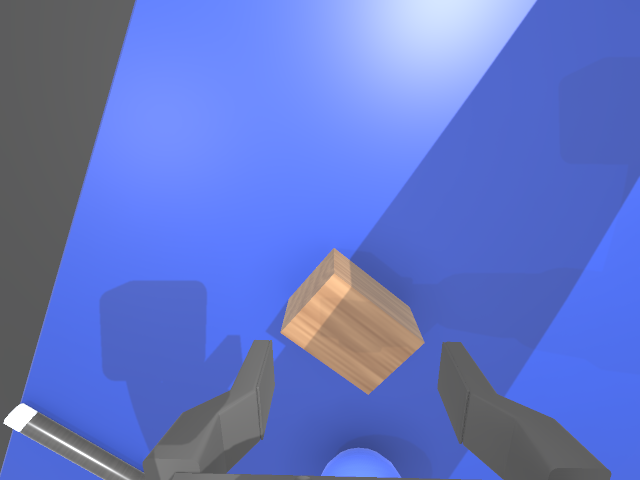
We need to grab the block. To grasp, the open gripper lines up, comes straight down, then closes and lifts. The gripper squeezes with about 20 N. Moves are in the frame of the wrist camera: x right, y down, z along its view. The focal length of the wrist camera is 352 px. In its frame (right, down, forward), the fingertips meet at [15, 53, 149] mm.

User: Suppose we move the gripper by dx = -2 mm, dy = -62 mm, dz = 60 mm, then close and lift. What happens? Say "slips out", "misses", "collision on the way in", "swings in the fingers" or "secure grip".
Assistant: misses
